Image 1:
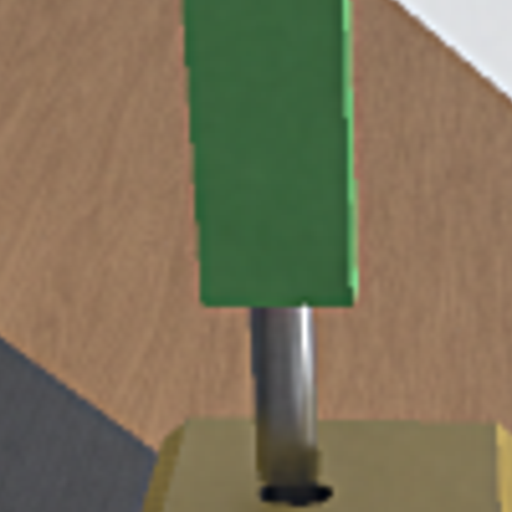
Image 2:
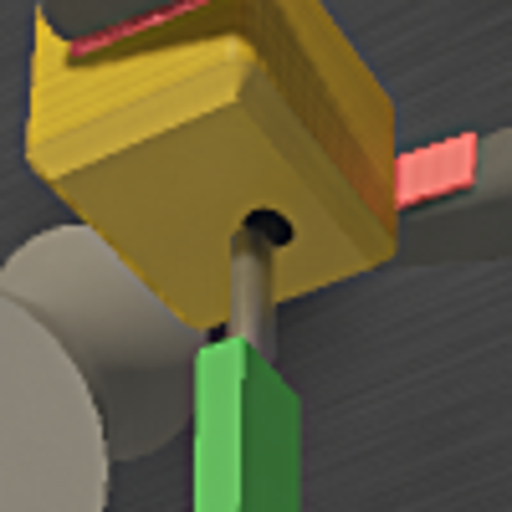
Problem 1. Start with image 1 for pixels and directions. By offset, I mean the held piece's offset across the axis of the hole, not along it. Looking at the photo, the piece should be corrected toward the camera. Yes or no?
Yes
